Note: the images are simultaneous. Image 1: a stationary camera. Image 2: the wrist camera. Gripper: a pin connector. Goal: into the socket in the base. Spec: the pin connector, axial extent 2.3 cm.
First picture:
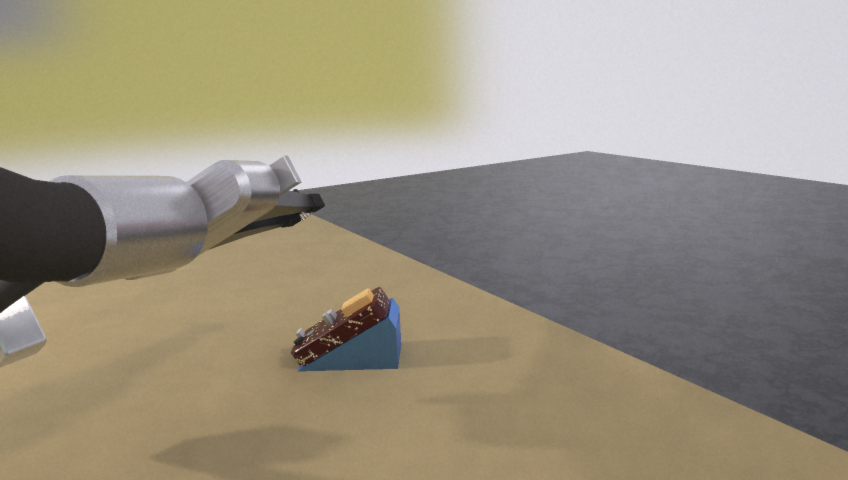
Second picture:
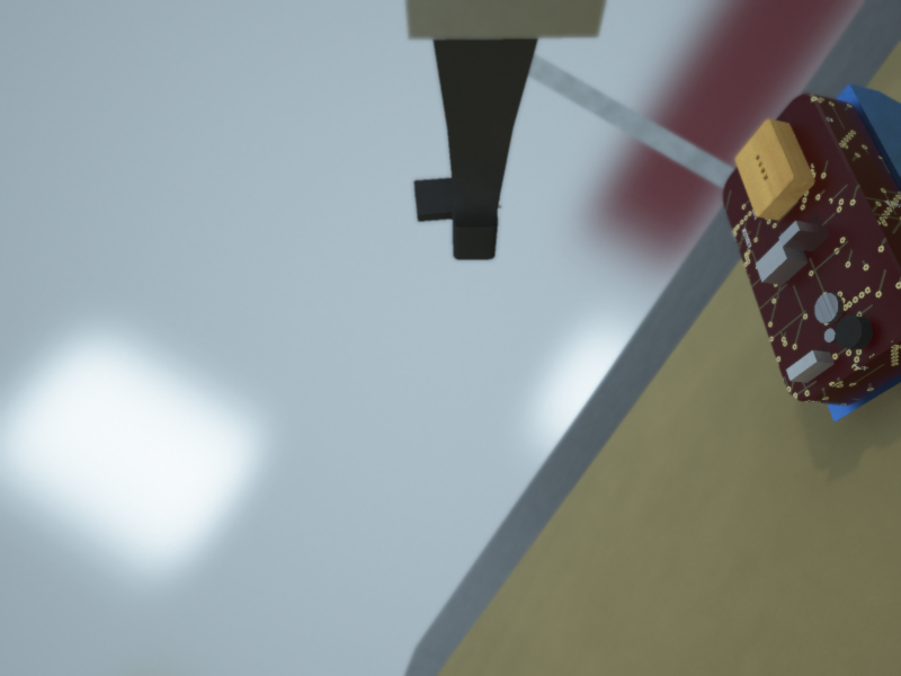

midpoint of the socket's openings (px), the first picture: (354, 298)
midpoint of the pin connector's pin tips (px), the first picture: (307, 217)
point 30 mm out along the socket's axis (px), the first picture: (332, 265)
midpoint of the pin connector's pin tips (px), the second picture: (499, 194)
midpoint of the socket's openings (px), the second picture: (761, 167)
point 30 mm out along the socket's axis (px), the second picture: (663, 147)
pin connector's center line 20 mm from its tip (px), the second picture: (426, 200)
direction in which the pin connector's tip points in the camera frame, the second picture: [0.99, -0.09, 0.06]
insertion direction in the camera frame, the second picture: [0.96, 0.11, 0.25]
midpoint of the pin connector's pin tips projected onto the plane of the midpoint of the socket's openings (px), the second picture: (712, 231)
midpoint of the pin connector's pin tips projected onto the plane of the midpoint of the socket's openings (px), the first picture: (356, 289)
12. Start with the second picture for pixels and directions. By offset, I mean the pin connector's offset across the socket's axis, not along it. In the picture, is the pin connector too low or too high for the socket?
It's too low in the picture.
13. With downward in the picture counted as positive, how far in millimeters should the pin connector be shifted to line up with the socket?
-19.6 mm
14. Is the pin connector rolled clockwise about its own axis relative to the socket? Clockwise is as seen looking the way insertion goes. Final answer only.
yes
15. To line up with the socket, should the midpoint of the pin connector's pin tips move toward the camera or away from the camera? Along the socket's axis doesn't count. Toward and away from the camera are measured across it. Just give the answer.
toward
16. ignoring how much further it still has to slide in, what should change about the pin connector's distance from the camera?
make it closer
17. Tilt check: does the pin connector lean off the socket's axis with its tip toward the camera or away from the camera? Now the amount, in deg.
toward, 7°
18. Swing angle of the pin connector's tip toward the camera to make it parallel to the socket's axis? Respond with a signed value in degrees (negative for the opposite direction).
-7
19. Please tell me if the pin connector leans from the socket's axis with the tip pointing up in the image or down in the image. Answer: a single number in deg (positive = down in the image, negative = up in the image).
-14
